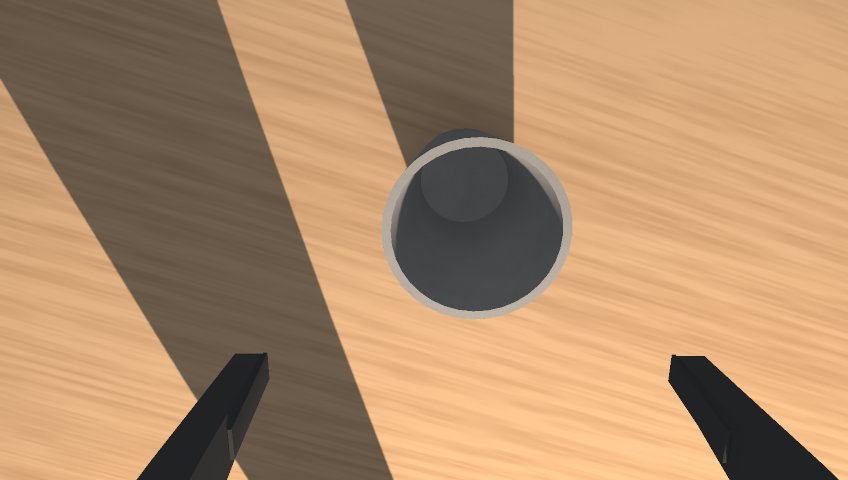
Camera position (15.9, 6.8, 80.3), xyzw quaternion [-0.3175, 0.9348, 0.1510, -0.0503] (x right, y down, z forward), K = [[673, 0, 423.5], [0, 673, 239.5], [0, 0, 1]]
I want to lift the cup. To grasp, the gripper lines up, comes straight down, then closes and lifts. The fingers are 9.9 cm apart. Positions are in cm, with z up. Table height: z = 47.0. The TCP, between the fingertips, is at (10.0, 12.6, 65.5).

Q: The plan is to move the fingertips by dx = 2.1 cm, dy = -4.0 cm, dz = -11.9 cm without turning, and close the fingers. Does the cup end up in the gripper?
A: No

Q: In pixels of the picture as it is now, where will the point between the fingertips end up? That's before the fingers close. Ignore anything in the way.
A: (472, 116)

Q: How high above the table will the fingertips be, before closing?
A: 6.6 cm
